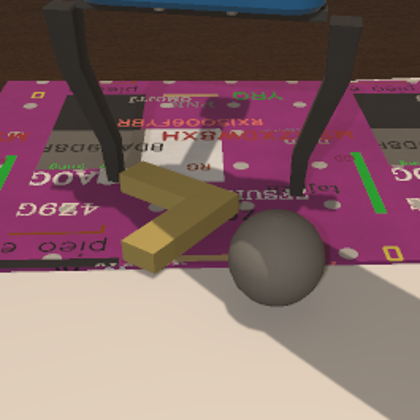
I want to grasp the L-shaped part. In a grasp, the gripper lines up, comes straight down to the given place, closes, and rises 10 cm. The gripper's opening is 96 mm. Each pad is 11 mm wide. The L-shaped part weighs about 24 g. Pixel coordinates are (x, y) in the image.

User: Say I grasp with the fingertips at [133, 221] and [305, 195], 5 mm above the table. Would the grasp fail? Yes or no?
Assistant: No
